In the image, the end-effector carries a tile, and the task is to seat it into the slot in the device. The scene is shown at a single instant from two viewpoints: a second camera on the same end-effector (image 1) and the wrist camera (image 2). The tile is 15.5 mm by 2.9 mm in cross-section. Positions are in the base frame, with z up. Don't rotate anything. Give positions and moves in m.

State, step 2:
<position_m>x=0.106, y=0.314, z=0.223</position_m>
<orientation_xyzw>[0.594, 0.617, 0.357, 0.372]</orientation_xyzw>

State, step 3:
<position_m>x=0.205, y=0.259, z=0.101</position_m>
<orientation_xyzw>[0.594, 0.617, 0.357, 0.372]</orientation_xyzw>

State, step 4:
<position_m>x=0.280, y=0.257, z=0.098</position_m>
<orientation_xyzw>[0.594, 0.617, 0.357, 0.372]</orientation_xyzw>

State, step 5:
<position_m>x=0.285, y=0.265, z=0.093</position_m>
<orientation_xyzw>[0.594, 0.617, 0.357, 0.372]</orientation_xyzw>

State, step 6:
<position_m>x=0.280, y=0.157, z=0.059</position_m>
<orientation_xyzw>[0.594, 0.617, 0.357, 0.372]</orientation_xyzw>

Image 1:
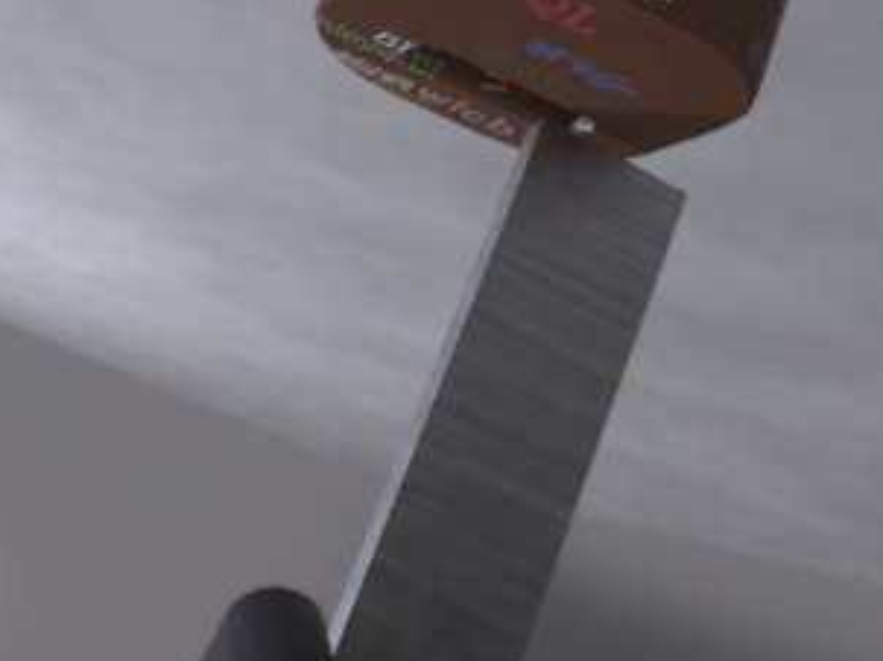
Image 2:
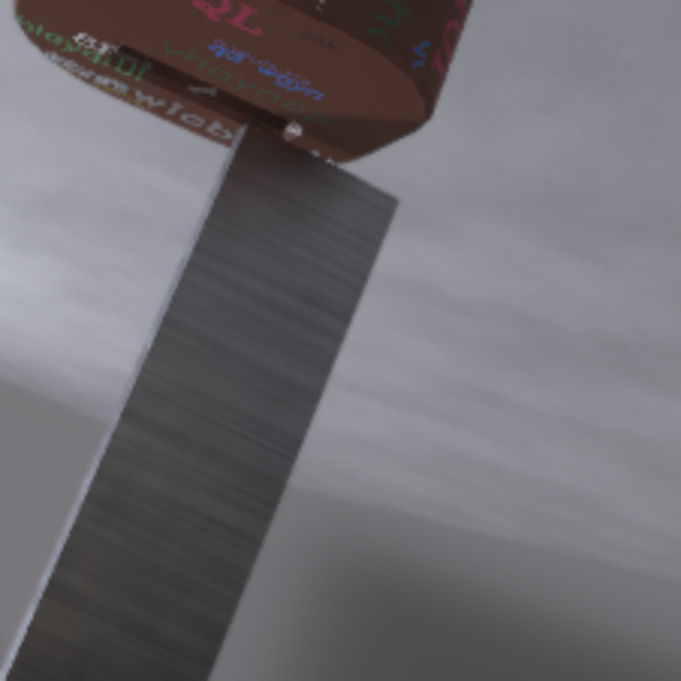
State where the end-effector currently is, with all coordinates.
x=0.280, y=0.157, z=0.059

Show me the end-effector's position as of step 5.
x=0.285, y=0.265, z=0.093

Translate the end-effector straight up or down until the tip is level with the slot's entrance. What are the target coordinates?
x=0.280, y=0.157, z=0.057
